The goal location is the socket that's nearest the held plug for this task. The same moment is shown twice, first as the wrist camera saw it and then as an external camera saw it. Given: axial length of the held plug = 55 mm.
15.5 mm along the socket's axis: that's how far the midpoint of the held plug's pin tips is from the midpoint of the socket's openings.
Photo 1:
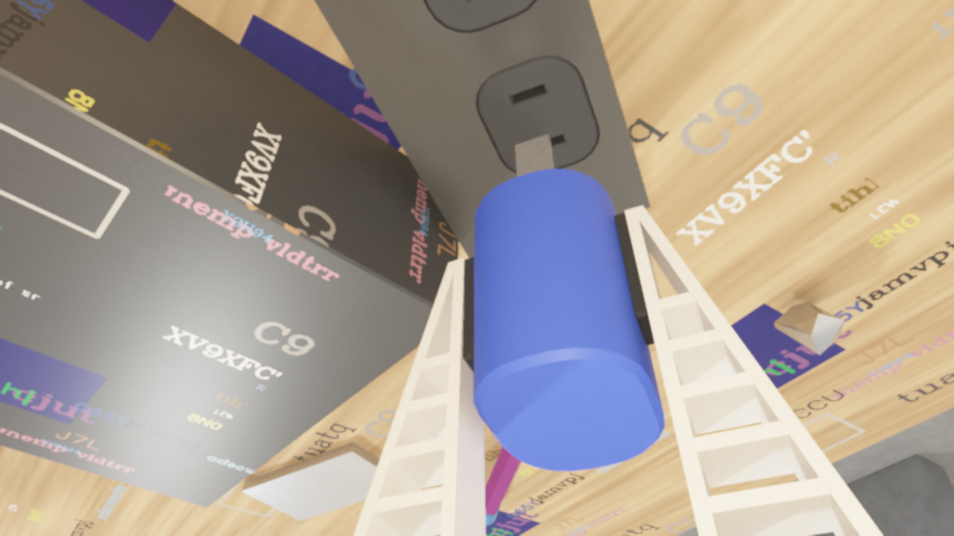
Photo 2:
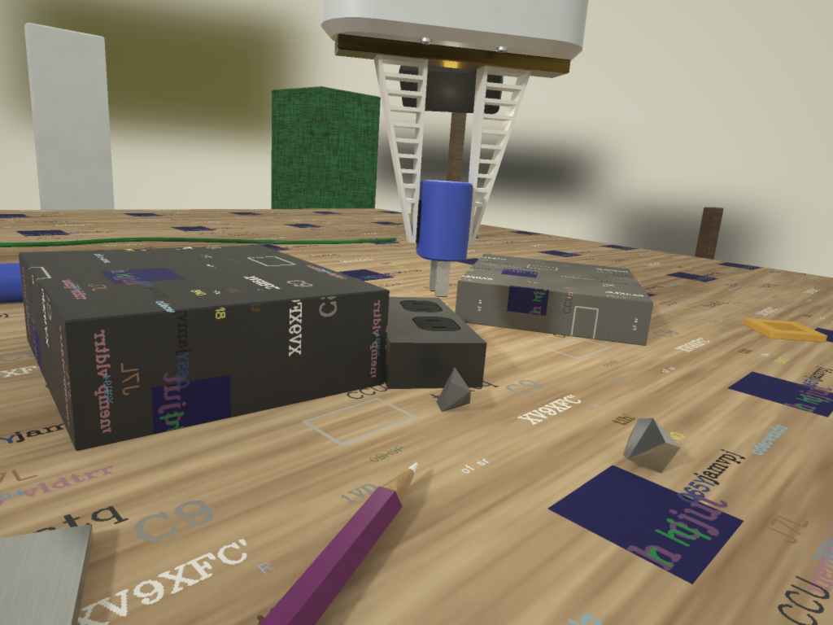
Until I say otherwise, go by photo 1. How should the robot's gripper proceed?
It's lined up and straight, so push it straight in.
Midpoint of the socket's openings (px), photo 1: [539, 120]
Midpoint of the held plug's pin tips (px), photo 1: [543, 167]
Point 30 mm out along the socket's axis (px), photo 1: [551, 218]
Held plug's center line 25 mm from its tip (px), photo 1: [554, 261]
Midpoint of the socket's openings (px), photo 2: [436, 323]
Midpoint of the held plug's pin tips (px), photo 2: [438, 293]
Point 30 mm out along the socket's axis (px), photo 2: [440, 265]
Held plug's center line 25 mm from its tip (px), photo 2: [441, 243]
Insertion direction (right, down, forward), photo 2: [-0.07, 0.97, 0.25]
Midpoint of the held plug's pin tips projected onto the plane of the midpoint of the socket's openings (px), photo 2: [435, 323]
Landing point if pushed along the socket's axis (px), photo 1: [538, 121]
